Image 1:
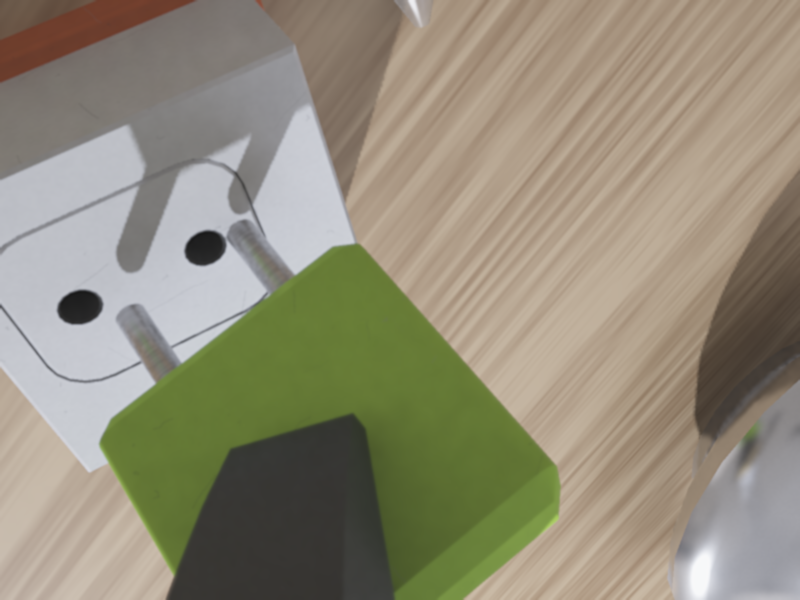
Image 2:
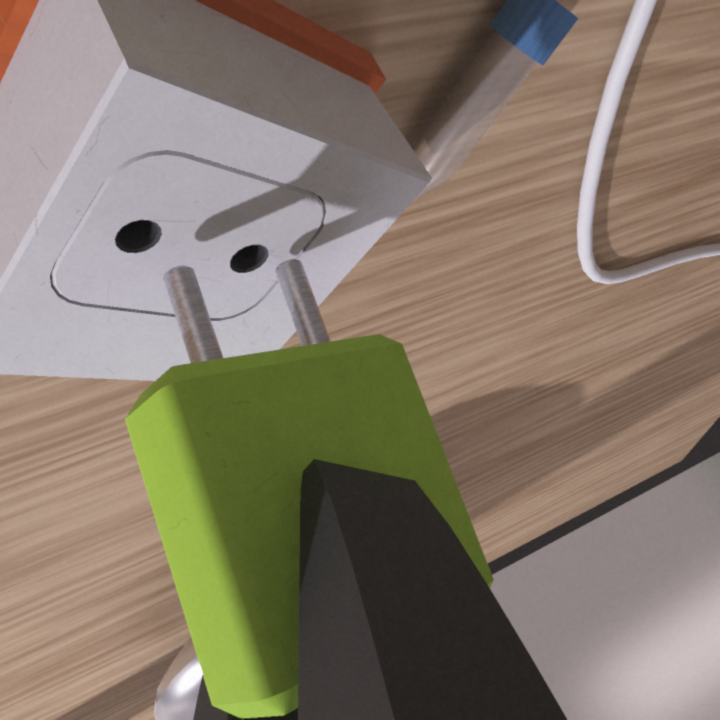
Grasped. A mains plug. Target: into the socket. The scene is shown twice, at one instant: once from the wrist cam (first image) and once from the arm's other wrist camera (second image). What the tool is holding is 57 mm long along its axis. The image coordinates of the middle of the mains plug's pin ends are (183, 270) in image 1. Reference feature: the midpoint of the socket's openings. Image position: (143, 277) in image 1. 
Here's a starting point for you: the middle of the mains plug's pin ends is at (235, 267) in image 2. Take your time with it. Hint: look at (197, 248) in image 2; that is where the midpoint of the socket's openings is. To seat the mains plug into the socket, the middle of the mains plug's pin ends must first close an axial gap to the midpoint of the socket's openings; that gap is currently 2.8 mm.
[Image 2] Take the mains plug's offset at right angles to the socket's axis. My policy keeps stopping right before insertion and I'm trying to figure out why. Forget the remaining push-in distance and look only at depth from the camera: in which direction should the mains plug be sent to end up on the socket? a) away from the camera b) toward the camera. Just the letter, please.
b
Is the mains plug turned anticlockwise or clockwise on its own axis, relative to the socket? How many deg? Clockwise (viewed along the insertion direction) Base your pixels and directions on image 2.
10° anticlockwise
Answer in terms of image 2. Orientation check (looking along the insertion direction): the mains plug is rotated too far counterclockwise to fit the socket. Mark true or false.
True
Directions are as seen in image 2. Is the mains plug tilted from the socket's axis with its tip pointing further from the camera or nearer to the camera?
Nearer
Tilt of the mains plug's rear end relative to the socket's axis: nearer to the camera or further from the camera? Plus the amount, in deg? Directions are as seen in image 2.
16° further
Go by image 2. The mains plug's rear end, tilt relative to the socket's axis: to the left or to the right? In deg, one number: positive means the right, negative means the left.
-6
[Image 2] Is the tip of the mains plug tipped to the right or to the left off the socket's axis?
Right
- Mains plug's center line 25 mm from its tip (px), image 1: (278, 400)
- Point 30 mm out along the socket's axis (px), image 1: (203, 423)
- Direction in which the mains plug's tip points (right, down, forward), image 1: [-0.58, -0.67, 0.45]
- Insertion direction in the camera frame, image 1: [-0.43, -0.59, 0.69]
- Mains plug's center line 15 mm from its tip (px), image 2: (268, 361)
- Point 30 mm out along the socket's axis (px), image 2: (276, 422)
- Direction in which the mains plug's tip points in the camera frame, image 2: [-0.34, -0.92, 0.19]
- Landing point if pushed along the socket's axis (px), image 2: (228, 253)
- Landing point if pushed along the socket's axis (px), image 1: (178, 259)
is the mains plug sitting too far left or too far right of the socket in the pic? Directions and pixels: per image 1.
too far right
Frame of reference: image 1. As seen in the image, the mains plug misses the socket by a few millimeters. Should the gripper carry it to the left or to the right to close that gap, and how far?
To the left, 5.4 mm
